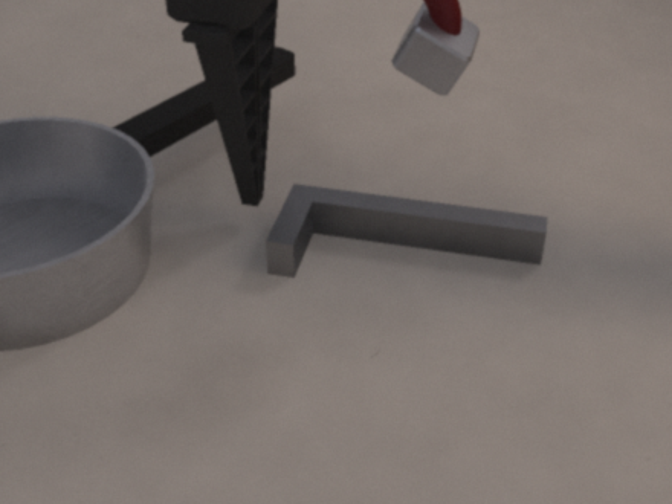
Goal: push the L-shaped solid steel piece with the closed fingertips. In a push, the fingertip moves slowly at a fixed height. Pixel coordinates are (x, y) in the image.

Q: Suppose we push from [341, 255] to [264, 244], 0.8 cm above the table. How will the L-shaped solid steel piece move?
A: It slides, and turns clockwise by about 5° (seen from above).
